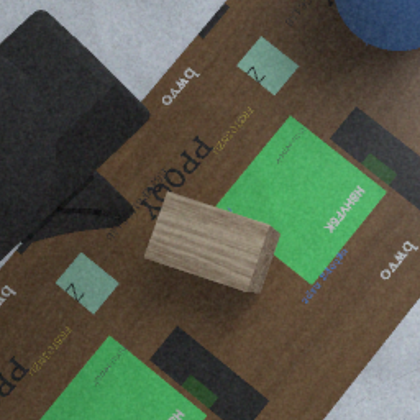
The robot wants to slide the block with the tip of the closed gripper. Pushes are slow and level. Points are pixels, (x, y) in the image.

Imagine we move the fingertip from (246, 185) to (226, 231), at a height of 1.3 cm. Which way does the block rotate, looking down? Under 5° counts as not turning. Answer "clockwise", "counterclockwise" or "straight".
straight
